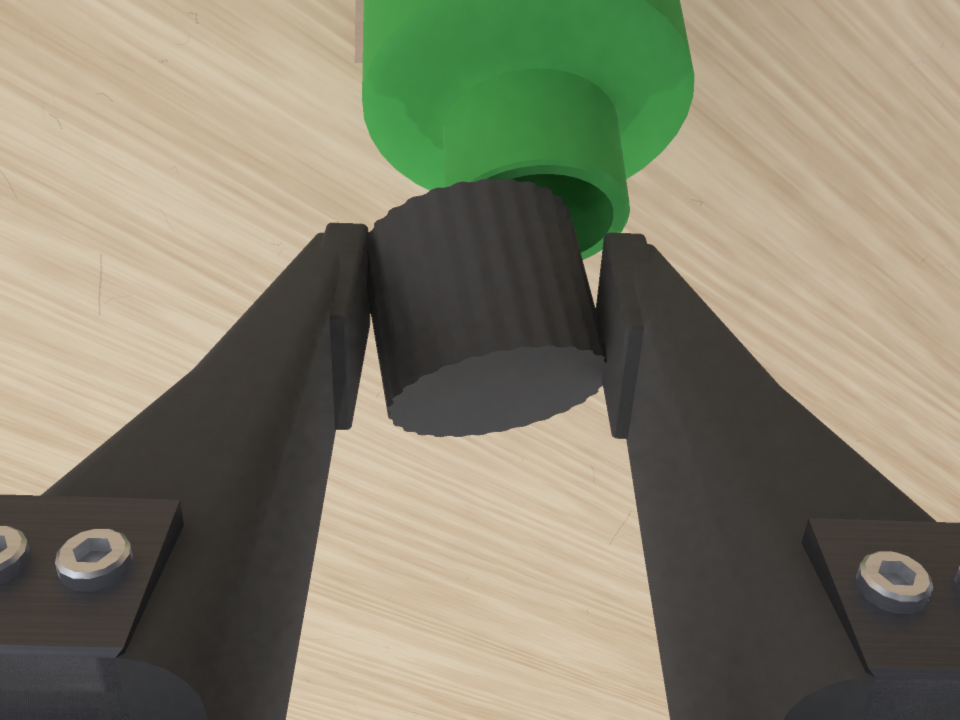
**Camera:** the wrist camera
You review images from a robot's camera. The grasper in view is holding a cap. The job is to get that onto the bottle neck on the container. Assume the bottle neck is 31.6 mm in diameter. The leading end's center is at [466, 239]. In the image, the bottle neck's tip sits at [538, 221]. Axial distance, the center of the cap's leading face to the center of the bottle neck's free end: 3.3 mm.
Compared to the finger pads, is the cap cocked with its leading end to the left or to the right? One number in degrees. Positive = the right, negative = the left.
-12.3

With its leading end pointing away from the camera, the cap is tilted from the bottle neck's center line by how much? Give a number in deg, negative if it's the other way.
-5.7

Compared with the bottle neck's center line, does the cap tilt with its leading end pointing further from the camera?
no

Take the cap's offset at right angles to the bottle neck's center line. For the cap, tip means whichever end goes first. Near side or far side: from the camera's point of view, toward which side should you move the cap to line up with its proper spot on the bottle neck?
Far side

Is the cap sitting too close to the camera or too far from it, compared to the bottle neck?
Too close

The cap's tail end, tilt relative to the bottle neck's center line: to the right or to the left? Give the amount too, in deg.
right, 8.2 degrees

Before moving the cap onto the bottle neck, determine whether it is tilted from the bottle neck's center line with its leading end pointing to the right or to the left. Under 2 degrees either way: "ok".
left
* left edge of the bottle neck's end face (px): [450, 227]
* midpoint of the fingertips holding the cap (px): [484, 280]
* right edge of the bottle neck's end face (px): [626, 215]
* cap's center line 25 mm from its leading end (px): [495, 374]
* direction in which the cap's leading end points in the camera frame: [-0.19, -0.90, 0.39]
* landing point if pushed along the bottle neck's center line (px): [465, 224]
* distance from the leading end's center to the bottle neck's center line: 1.24 cm
